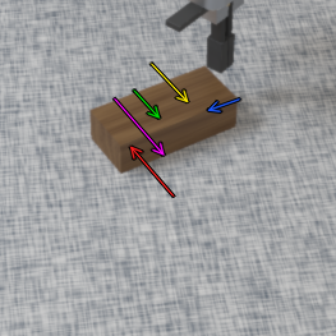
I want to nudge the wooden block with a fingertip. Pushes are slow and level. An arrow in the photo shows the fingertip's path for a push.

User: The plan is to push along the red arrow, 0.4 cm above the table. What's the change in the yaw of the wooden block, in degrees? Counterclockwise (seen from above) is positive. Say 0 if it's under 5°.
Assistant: -23
